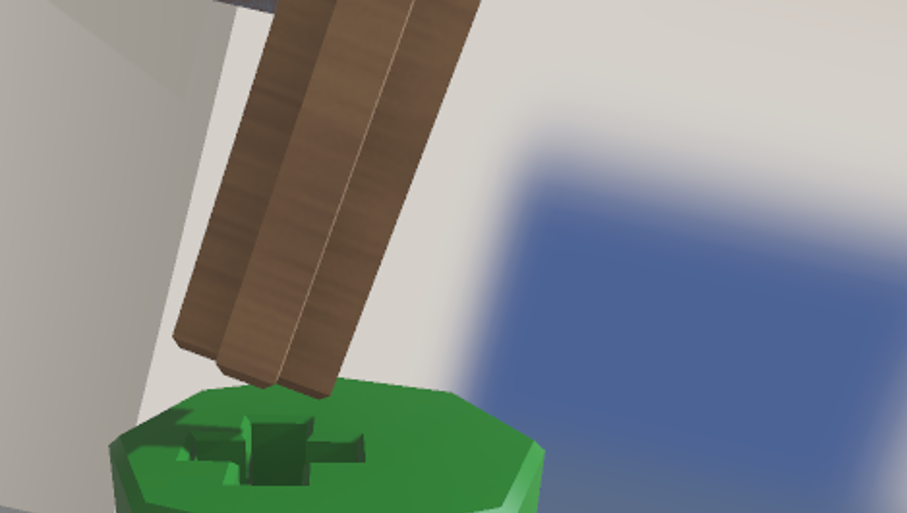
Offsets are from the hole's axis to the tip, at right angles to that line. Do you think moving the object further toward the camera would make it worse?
No
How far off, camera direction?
3 mm too far from the camera.
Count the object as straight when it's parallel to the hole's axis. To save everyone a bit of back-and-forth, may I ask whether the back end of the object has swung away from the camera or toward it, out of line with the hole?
Away
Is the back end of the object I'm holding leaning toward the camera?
No.
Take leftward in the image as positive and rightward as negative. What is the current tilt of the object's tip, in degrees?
21°
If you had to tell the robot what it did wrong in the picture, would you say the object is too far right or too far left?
I'd say it's too far left.
